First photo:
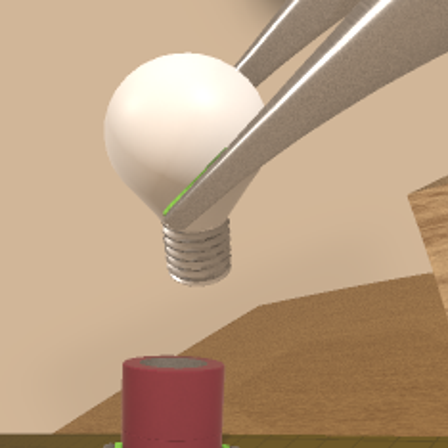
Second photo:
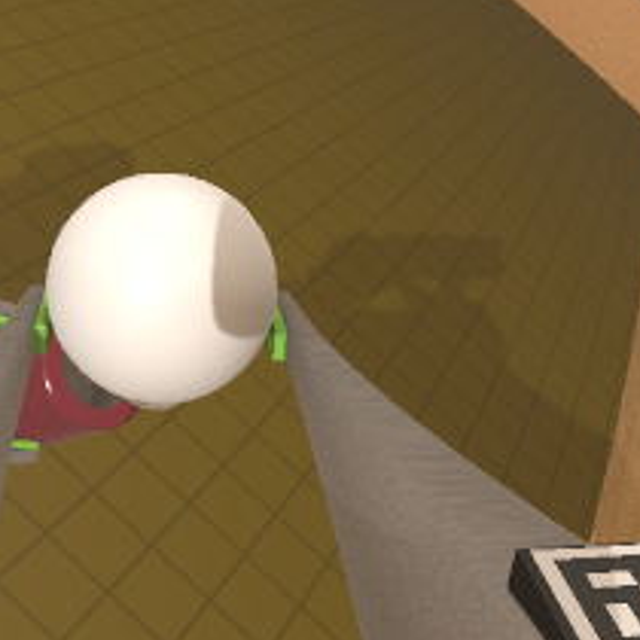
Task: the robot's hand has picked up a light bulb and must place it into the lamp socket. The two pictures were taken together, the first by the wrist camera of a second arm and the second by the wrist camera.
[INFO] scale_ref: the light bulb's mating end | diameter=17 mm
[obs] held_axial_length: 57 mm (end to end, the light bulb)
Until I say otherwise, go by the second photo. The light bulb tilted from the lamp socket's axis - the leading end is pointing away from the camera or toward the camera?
away
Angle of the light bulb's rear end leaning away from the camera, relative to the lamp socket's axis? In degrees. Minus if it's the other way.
-29.2
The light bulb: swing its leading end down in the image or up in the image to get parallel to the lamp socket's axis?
up
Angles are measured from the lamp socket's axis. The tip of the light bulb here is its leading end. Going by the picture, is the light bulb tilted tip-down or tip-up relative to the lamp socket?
tip-down
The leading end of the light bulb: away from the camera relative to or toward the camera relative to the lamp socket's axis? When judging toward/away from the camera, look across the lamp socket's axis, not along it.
toward
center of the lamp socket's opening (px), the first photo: (173, 362)
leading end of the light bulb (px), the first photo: (199, 269)
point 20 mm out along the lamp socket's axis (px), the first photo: (175, 288)
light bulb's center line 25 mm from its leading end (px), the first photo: (191, 184)
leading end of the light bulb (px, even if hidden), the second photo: (154, 371)
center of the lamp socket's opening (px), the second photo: (98, 367)
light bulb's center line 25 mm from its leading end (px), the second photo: (158, 321)
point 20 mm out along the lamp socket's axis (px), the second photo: (150, 348)
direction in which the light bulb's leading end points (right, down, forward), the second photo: [-0.04, 0.41, 0.91]
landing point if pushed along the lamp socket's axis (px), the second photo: (86, 393)
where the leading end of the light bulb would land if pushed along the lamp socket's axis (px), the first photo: (197, 364)
